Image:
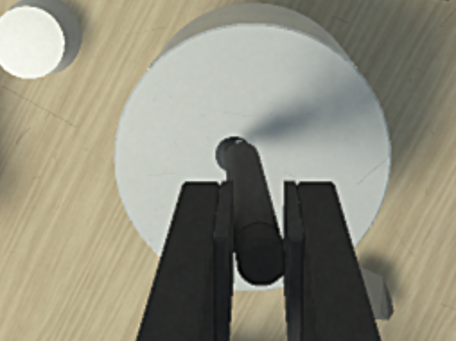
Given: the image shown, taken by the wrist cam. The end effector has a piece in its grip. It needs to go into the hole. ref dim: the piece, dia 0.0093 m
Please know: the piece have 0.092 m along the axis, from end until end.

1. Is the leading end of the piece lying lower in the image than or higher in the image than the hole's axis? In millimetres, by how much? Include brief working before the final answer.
Leading end at [238, 140], hole at [234, 154]
Gap along the axis ≈ 1.2 mm
Pushed straight in, it lands at [238, 139]
Its miss has a component of 15.0 px toward the top of the picture
Scale that way ≈ 3.38 px/mm
Offset = 15.0 / 3.38 = 4.4 mm
Answer: higher, 4.4 mm
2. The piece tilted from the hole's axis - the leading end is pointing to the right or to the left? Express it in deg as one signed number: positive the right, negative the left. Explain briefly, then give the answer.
Leading end at [238, 140]
50 mm back along its center line: [248, 193]
If it were straight, that would be at [235, 195]
The difference has a component of 13.5 px to the right
At about 4.41 px/mm, that's 13.5 / 4.41 = 3.1 mm
Its rear end leans asin(3.1 / 50) = 4° that way, so its leading end points to the left
Answer: -4
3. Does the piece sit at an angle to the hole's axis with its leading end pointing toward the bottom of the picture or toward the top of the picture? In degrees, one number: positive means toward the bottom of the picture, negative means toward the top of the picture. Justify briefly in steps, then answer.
Leading end at [238, 140]
50 mm back along its center line: [248, 193]
If it were straight, that would be at [235, 195]
The difference has a component of 1.6 px toward the top of the picture
At about 4.24 px/mm, that's 1.6 / 4.24 = 0.4 mm
Its rear end leans asin(0.4 / 50) = 0° that way
Answer: 0
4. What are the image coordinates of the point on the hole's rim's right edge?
[253, 154]
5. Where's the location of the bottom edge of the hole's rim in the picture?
[234, 173]
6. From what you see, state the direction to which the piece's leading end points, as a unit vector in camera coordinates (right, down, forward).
[-0.07, -0.16, 0.98]
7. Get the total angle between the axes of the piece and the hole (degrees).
4°
